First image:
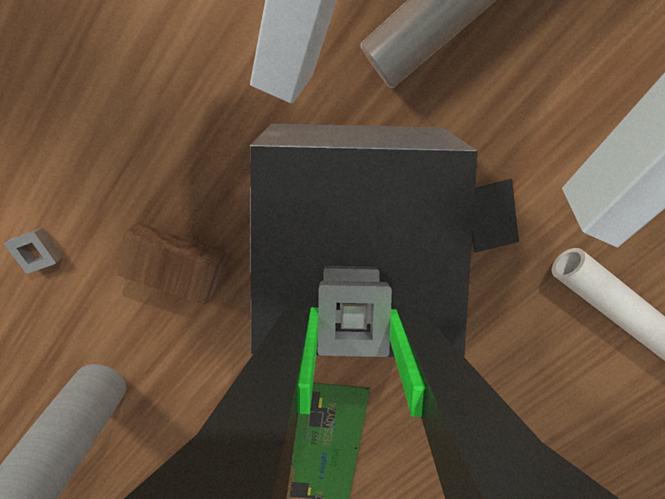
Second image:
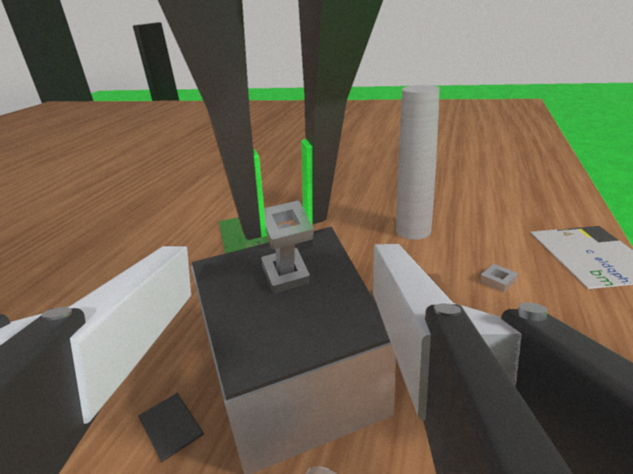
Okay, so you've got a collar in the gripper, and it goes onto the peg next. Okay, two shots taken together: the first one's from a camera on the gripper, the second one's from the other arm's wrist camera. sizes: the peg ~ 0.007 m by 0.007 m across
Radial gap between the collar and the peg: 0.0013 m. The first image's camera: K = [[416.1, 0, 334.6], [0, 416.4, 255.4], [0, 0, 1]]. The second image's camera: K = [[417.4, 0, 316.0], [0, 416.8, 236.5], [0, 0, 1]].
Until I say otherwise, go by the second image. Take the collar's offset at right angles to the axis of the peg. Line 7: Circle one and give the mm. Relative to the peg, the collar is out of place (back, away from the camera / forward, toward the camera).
Forward, toward the camera, 0.6 mm
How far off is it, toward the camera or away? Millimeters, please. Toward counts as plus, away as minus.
+0.6 mm
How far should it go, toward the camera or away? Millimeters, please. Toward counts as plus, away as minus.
-0.6 mm
